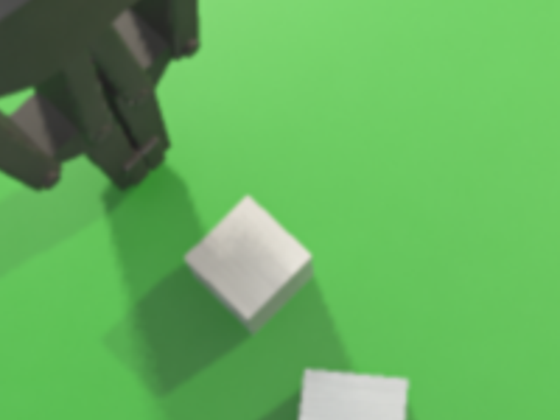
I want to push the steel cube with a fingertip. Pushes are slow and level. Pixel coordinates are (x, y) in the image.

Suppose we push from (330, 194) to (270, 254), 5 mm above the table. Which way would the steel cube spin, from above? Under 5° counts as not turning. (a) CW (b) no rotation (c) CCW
b
